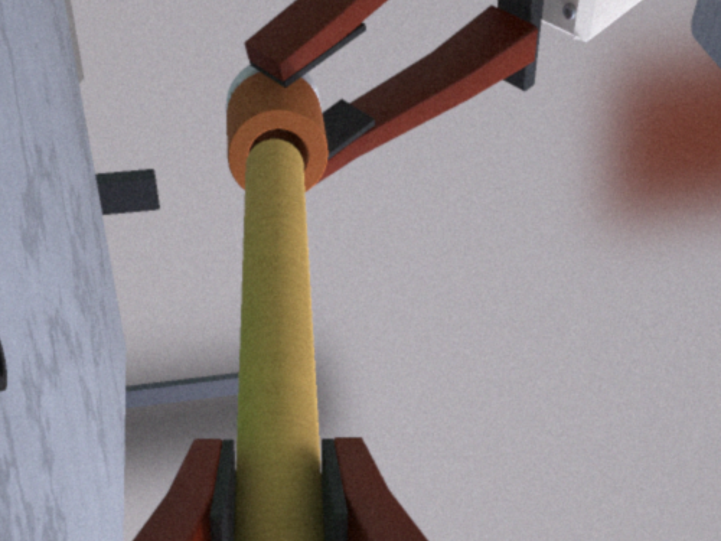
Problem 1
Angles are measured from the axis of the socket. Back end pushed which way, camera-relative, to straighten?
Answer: Away from the camera.

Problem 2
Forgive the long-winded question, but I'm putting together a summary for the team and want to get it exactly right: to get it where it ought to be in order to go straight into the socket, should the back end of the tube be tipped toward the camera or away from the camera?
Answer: Away

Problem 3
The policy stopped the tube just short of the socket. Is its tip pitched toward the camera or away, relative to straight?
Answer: Its tip is pitched away from the camera.

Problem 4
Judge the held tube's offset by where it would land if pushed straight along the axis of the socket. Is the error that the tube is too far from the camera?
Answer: No

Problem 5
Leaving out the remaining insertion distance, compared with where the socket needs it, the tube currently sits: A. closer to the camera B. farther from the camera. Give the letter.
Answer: A

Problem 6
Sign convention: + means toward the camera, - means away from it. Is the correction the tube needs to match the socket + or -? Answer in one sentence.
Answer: The correction is -.

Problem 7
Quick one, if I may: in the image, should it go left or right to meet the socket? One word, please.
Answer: right

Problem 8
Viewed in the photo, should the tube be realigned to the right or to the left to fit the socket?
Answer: Right

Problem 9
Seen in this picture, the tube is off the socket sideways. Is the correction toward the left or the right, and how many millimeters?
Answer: Toward the right, 1.2 mm

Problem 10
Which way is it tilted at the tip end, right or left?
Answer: right

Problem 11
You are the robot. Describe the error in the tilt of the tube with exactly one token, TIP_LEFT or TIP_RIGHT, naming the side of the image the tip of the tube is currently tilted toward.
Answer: TIP_RIGHT
